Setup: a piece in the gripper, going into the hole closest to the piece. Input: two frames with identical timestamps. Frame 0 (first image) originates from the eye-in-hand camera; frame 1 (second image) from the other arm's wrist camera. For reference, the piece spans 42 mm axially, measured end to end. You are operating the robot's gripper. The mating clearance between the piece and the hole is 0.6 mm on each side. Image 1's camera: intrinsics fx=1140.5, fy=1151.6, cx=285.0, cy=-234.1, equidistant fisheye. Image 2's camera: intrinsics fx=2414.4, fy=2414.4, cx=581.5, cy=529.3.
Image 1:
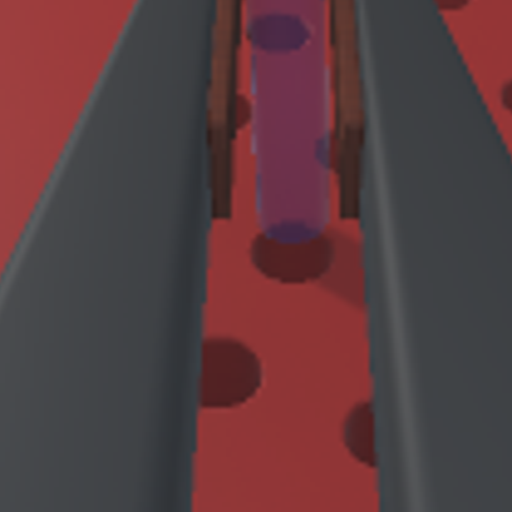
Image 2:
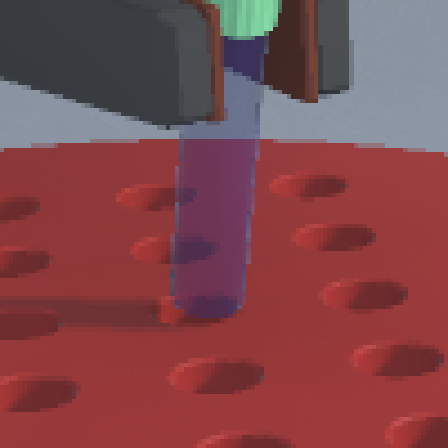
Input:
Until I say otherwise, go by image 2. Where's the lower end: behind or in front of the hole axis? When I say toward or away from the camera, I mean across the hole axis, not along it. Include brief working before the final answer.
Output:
Image 2: lower end at (206, 301), hole at (194, 308)
Image 1: lower end at (292, 224), hole at (292, 251)
Let g be the gap along the axis, d the offset away from image 2's camera, and s the offset to the right in image 2
s ≈ 1.5 mm
In image 2 it looks 0.7 mm out along the axis: 0.93 g + 0.37 d = 0.7
In image 1 it looks 3.3 mm out along the axis: 0.67 g - 0.65 d + 0.37 s = 3.3
Solving: g = 1.7 mm, d = -2.4 mm
Answer: in front
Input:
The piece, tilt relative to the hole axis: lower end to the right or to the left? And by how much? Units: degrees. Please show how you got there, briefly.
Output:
Lower end at (206, 301)
30 mm back along its center line: (224, 60)
If it were straight, that would be at (191, 44)
The difference has a component of 31.9 px to the right
At about 9.33 px/mm, that's 31.9 / 9.33 = 3.4 mm
Its top leans asin(3.4 / 30) = 7° that way, so its lower end points to the left
Answer: 7° left
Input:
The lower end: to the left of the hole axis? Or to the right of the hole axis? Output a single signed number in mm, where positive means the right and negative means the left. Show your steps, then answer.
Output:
Lower end at (206, 301), hole at (194, 308)
Gap along the axis ≈ 1.8 mm
Pushed straight in, it lands at (207, 315)
Its miss has a component of 12.9 px to the right
Scale that way ≈ 8.77 px/mm
Offset = 12.9 / 8.77 = 1.5 mm
Answer: +1.5
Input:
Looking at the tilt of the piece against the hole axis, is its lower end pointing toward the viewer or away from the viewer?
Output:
away
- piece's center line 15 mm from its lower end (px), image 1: (290, 120)
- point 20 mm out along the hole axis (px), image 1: (293, 130)
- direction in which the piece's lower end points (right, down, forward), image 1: [0.02, 0.97, 0.23]
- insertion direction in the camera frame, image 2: [-0.02, 0.89, 0.46]
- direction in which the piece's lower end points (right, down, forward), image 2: [-0.15, 0.81, 0.56]
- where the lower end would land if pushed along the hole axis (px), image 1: (292, 234)
